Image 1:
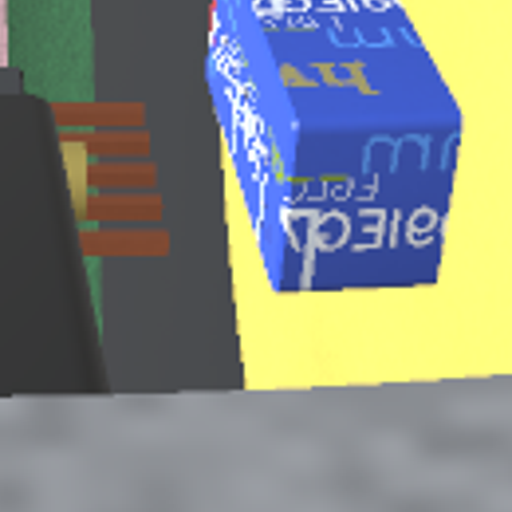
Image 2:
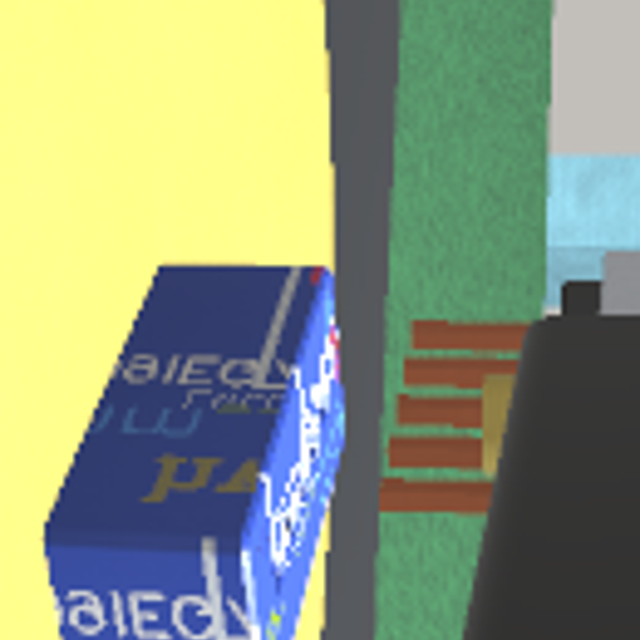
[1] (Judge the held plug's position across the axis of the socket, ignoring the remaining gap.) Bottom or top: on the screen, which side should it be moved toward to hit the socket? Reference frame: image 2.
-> bottom
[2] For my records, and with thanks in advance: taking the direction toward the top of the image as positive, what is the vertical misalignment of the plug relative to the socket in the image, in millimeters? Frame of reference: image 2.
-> +5 mm
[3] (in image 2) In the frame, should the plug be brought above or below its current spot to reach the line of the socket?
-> Below
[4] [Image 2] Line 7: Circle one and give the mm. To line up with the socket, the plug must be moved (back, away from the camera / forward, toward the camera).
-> Back, away from the camera, 5 mm
